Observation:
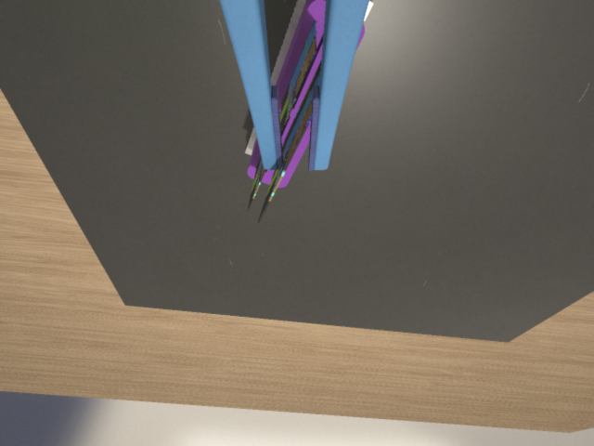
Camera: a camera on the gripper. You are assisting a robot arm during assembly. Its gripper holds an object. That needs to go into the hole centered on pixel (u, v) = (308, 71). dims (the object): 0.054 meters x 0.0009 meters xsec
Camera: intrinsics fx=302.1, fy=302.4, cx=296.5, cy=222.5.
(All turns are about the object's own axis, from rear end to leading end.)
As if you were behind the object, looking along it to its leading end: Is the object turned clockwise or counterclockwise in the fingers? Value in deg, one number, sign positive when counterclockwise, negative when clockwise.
-24
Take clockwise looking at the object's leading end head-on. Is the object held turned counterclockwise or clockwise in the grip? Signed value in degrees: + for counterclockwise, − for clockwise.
+24
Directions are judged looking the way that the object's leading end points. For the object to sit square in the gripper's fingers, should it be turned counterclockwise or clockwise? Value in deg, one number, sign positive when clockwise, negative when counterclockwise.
-24
